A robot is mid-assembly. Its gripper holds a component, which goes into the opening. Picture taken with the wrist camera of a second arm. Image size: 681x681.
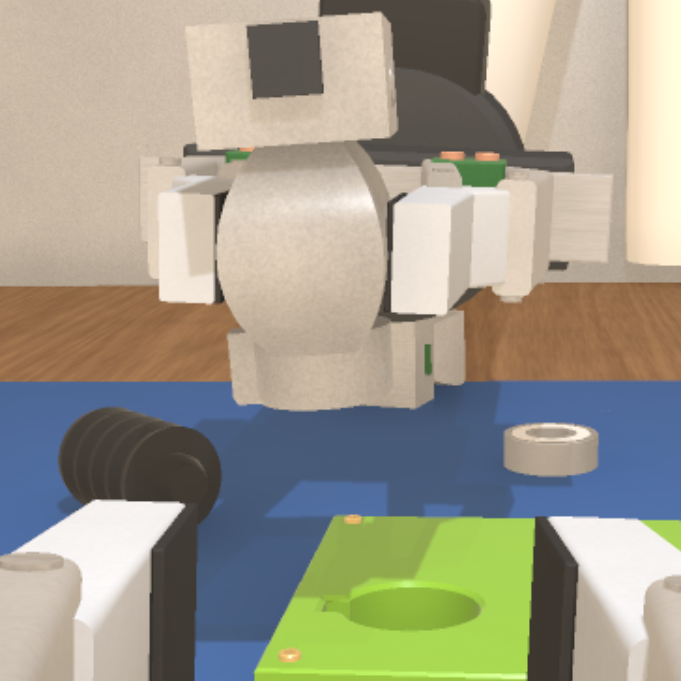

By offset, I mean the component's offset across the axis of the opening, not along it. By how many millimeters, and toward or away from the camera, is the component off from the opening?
5 mm toward the camera.

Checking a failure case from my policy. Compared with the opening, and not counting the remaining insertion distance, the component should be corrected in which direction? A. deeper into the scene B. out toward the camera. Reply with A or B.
A

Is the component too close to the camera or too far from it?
Too close

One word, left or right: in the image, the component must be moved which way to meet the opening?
right

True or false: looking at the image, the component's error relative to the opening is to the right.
False

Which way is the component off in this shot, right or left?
It's off to the left.

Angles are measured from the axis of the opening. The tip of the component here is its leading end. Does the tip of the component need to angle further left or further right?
Further left

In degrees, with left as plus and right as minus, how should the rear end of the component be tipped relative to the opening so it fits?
-3°
